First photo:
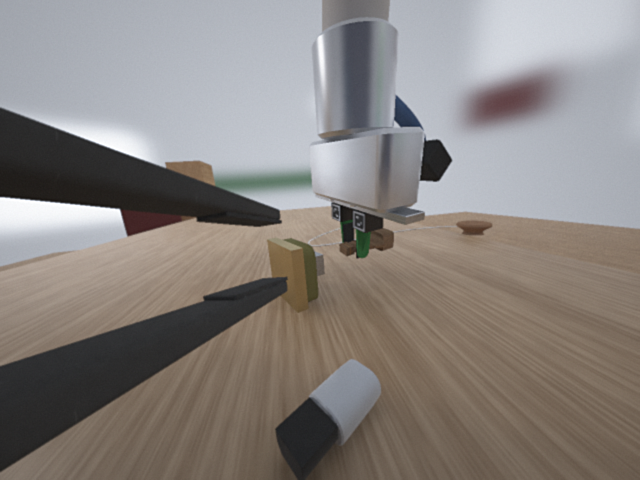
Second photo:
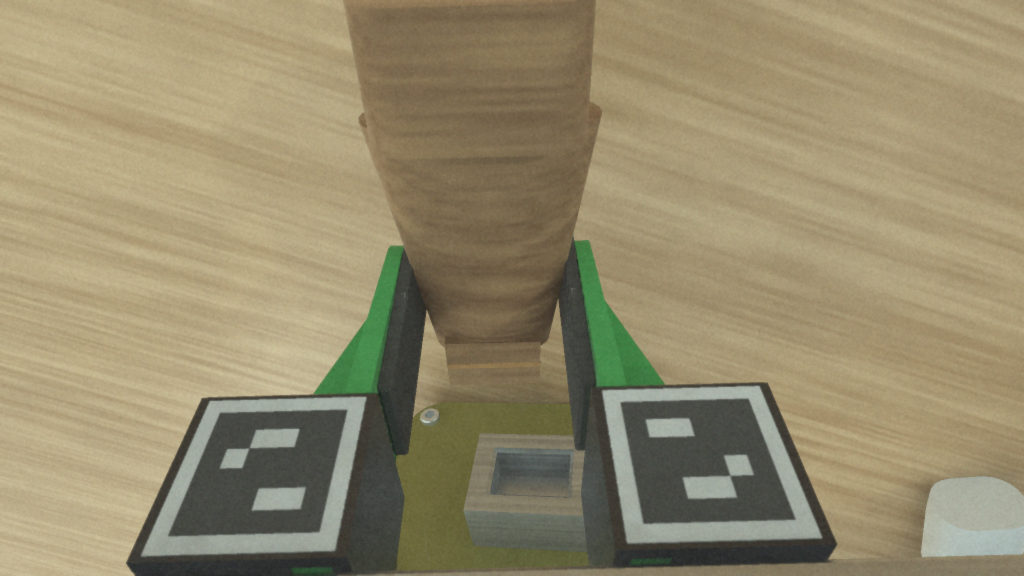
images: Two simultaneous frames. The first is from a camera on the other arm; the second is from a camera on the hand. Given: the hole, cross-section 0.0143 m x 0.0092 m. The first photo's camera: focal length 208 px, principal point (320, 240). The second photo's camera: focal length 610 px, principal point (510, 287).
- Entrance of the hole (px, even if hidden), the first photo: (317, 261)
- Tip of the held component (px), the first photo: (342, 250)
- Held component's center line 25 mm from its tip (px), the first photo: (363, 244)
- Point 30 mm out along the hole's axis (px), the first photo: (343, 253)
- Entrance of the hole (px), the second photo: (530, 471)
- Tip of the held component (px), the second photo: (495, 364)
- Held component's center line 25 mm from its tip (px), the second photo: (487, 231)
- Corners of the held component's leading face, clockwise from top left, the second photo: (455, 346), (535, 344), (537, 382), (452, 385)
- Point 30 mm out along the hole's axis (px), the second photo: (511, 352)
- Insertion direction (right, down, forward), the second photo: [0.12, 0.80, 0.59]
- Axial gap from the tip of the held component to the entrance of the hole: 30.5 mm
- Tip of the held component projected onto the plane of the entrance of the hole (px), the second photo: (517, 485)
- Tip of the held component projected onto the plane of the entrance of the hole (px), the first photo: (315, 257)
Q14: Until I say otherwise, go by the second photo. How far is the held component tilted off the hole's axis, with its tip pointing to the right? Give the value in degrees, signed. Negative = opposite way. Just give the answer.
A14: -5
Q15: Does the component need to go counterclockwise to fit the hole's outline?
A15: No
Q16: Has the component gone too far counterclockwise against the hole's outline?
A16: Yes
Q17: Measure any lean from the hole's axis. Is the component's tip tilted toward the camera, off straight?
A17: No.
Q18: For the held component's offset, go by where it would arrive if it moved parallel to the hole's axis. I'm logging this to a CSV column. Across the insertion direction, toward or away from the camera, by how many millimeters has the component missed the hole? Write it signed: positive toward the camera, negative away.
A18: 2.6
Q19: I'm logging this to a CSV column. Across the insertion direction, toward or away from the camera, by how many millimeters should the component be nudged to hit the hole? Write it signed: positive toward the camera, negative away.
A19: -2.6
